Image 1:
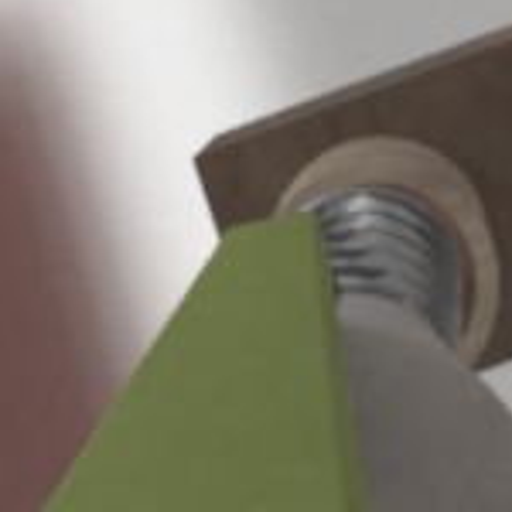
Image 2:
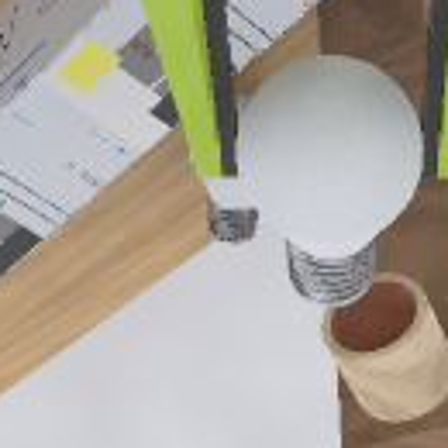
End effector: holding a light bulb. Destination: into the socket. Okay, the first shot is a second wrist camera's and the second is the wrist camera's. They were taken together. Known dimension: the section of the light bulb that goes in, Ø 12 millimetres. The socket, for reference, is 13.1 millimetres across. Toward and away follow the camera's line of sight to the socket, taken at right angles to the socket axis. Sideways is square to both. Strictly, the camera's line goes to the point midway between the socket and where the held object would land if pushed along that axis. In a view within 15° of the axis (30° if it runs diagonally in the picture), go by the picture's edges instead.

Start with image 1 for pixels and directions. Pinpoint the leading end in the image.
x=365, y=272

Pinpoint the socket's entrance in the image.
x=376, y=286

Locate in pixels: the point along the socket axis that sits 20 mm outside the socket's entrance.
x=369, y=354

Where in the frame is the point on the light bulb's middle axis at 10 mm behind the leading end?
x=351, y=372

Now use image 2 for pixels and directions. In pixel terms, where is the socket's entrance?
x=373, y=315

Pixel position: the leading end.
x=331, y=273

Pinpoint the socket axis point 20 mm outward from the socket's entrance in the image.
x=323, y=220

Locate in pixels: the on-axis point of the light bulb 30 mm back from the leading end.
x=329, y=128

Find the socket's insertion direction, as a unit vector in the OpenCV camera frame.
[0.34, 0.59, 0.73]

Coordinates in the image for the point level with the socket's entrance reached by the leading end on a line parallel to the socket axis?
x=355, y=318

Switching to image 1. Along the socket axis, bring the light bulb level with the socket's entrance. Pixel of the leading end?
x=369, y=244

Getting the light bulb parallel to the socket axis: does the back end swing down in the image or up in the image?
Up

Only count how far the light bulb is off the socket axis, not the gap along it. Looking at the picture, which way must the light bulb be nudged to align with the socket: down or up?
Down

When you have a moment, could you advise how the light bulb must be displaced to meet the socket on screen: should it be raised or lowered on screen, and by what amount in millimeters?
Lowered, 2.6 mm

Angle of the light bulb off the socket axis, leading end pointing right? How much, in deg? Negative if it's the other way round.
2.8

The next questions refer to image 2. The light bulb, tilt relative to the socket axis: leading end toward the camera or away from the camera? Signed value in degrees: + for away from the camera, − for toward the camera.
15.7
